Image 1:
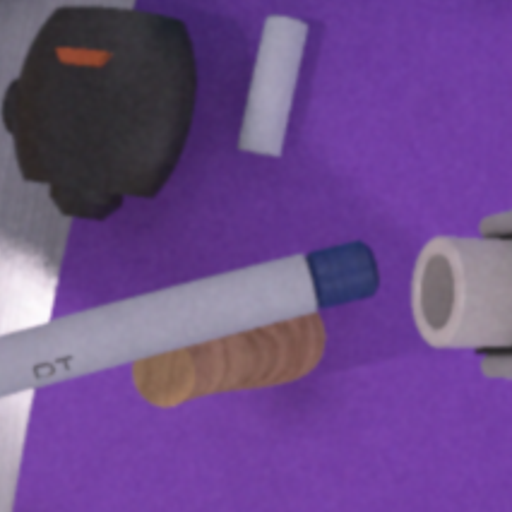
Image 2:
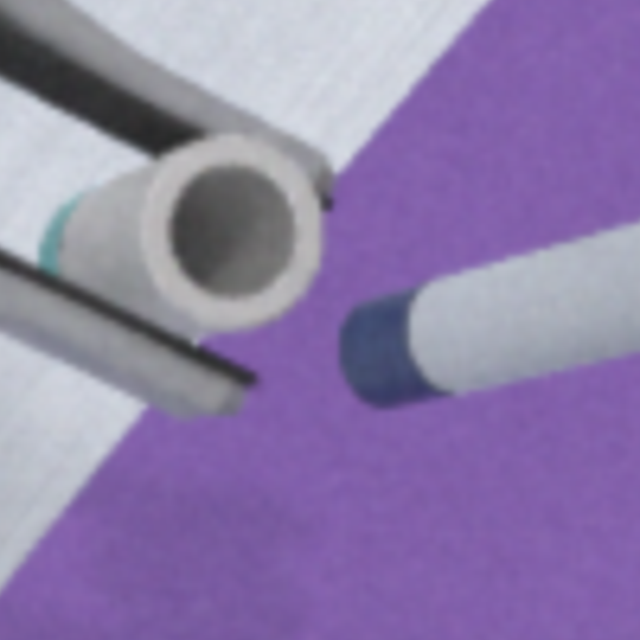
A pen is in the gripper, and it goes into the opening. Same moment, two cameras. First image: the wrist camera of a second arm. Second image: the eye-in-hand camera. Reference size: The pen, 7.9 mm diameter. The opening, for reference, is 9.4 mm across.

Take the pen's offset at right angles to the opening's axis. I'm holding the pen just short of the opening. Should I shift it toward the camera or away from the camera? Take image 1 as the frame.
I should shift it toward the camera.
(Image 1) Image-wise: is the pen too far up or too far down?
Too far up
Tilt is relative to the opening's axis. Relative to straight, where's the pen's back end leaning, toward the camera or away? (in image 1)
It's leaning away from the camera.
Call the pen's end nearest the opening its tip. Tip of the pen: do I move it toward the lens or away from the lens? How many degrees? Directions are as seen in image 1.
Away from the lens, 13°
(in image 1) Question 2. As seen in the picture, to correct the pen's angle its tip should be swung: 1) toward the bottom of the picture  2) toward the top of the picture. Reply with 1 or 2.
1
